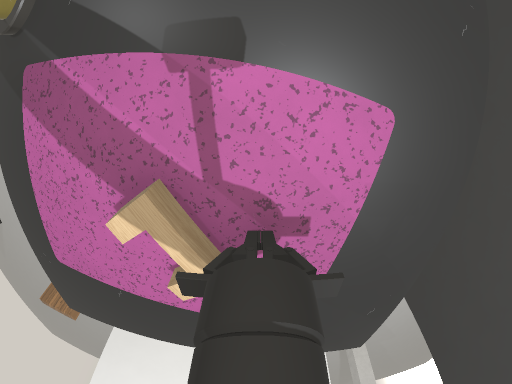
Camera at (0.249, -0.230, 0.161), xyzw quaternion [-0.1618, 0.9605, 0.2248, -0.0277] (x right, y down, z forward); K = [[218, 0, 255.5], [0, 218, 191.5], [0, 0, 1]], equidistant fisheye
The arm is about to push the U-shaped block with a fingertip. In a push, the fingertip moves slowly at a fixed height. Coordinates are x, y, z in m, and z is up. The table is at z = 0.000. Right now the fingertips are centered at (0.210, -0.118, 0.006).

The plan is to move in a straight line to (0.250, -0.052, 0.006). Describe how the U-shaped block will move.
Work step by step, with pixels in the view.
The push goes from (260, 234) to (203, 269).
In the view, it goes mostly left.
The center of mass is at (174, 245). Projected to the push's height, it's at (177, 240).
The push's line passes below the center of mass.
Pushing left, below the center of mass, turns it clockwise.
Answer: It slides, and turns clockwise by about 35° (seen from above).
